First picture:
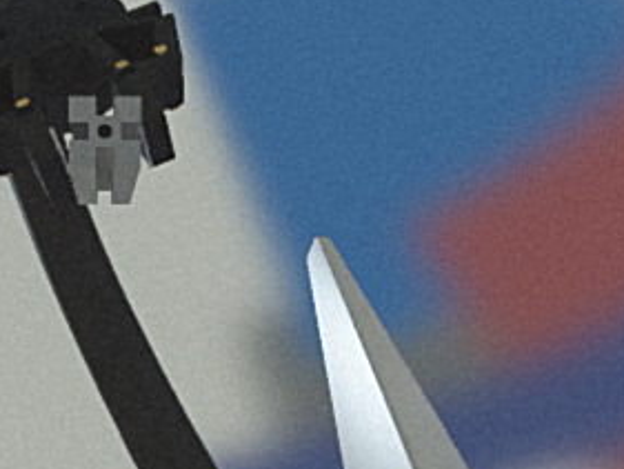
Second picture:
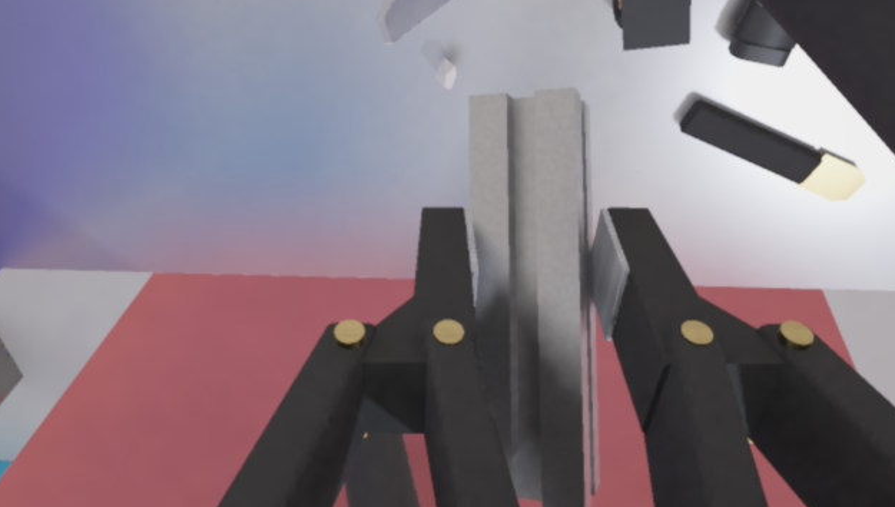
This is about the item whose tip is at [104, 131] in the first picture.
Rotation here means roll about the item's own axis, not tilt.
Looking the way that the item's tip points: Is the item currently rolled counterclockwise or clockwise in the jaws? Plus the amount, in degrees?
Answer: counterclockwise, 22°
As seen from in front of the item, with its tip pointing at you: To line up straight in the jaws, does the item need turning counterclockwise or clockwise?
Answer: counterclockwise
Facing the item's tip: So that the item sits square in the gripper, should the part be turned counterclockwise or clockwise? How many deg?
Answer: counterclockwise, 22°
